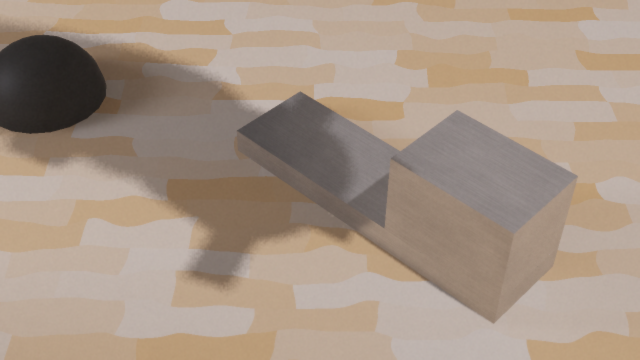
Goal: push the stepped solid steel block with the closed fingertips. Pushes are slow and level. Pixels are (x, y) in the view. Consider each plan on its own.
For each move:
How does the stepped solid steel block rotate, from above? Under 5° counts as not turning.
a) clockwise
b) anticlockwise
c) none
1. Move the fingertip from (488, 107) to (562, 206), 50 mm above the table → a
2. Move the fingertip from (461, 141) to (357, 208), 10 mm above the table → b
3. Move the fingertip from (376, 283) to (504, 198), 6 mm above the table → b
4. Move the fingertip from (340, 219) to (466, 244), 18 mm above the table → b
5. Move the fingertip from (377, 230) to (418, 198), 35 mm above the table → c
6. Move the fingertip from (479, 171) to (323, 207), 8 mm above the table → b
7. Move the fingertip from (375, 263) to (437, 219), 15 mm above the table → b
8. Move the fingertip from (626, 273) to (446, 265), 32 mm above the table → a
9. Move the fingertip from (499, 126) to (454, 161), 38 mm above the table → c
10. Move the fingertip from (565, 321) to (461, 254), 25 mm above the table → a
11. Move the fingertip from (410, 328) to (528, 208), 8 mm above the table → b
